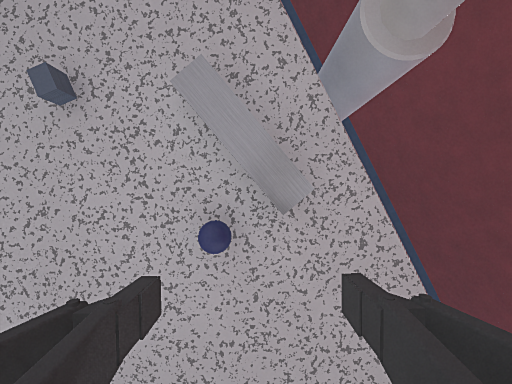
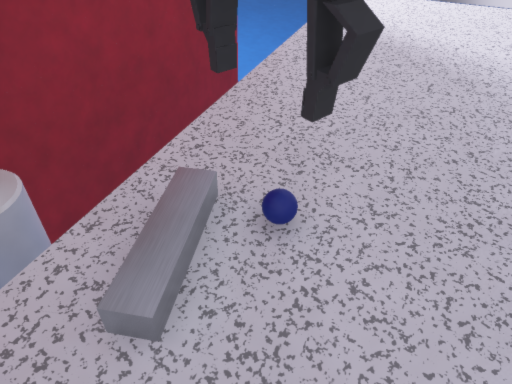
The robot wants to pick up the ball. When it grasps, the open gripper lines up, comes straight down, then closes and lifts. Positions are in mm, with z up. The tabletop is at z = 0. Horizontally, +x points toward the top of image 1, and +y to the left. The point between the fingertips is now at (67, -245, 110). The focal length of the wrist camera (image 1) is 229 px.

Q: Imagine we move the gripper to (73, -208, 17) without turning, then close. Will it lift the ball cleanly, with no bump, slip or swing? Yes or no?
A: Yes
